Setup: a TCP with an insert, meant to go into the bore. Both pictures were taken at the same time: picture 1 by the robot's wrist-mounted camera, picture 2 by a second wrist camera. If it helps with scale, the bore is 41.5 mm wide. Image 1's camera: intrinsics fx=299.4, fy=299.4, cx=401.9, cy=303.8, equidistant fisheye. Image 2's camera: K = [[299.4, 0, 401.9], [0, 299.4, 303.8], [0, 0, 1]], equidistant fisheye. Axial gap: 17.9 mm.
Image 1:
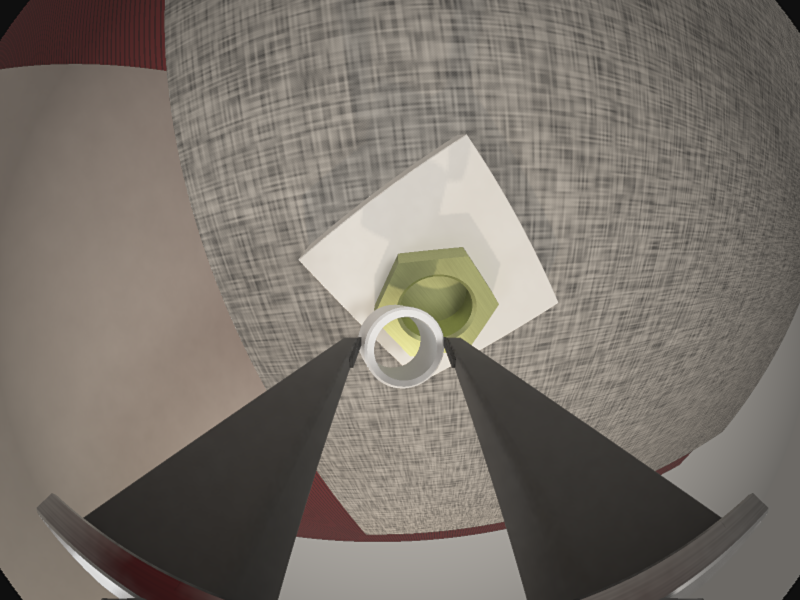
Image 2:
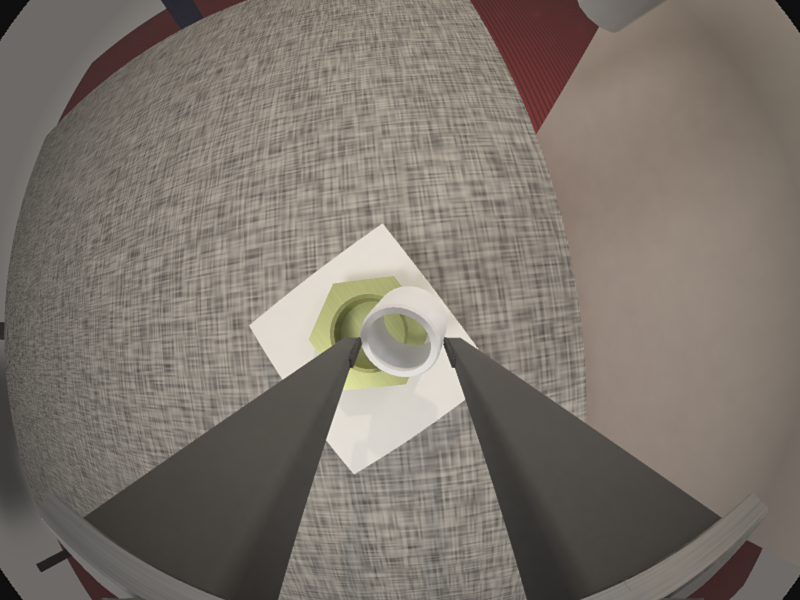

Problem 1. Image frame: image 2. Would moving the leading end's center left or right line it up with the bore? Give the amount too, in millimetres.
left, 24 mm
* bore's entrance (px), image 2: (368, 333)
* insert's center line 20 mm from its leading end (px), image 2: (400, 339)
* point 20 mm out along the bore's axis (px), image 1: (441, 332)
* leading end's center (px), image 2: (411, 320)
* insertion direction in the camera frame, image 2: [0.02, 0.11, 0.99]
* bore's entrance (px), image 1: (437, 311)
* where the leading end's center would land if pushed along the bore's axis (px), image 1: (393, 320)
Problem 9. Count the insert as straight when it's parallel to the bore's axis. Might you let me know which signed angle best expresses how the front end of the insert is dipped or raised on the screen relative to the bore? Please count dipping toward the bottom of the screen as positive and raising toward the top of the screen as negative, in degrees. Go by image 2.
-27.5°
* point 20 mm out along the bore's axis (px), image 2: (363, 332)
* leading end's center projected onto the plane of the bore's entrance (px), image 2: (410, 322)
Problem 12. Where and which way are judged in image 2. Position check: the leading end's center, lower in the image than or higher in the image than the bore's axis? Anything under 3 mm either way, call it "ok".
higher
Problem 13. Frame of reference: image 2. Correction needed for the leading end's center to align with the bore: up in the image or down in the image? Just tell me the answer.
down
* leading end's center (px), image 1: (393, 340)
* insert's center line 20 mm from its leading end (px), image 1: (404, 347)
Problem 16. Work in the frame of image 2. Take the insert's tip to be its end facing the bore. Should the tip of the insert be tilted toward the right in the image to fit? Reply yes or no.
no
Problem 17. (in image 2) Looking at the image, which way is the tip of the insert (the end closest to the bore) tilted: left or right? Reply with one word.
right
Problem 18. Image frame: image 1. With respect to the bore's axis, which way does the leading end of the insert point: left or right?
left
